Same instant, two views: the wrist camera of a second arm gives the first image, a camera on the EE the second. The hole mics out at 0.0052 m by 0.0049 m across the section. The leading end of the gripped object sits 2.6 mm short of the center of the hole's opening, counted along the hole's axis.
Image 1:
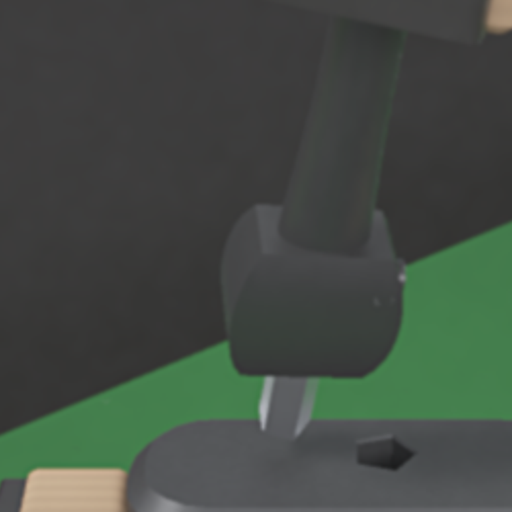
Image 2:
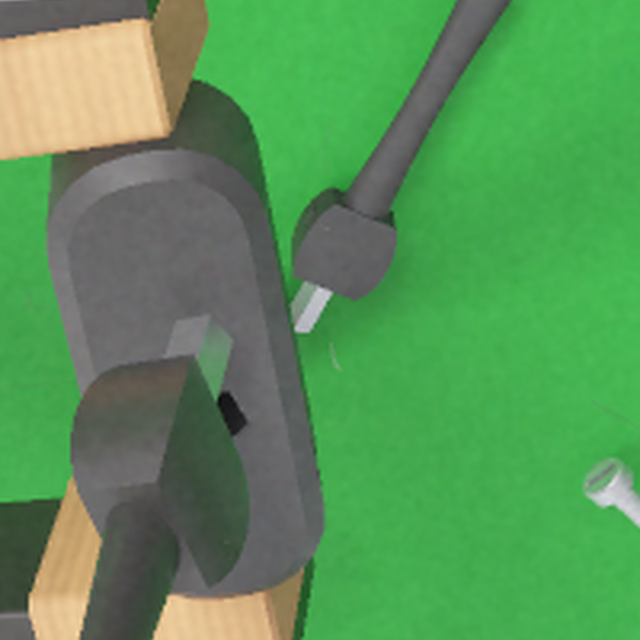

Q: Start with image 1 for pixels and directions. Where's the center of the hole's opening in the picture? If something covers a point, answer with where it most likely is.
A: [383, 452]
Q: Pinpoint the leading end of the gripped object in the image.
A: [282, 422]
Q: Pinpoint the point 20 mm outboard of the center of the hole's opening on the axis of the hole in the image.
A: [389, 244]
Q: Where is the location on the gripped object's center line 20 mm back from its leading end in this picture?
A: [320, 247]
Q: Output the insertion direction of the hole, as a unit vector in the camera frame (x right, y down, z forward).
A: [0.00, 0.87, 0.50]
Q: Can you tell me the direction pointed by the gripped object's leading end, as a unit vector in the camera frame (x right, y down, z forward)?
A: [-0.16, 0.71, 0.69]
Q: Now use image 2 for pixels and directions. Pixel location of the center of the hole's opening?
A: [213, 420]
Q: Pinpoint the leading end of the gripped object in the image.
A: [202, 336]
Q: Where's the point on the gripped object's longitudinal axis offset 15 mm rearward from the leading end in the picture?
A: [162, 474]
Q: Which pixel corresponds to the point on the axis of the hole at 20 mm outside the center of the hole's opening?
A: [223, 567]
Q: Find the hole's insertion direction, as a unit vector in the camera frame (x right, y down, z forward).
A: [0.08, -0.51, 0.86]
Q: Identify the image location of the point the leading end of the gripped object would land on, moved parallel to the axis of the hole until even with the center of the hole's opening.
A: [201, 319]
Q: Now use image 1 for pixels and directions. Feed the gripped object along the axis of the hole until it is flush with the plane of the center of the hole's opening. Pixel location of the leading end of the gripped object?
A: [282, 447]
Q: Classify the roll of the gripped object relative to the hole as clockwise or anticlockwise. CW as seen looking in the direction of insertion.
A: Anticlockwise
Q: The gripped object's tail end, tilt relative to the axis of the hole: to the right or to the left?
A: Right
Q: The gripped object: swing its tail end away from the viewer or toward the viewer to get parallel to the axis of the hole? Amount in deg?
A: 14° away
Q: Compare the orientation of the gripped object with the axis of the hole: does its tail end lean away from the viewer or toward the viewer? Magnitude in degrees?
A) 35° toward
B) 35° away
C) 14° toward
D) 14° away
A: C
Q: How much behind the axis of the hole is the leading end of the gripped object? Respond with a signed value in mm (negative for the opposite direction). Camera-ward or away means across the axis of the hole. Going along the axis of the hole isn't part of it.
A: 0.6
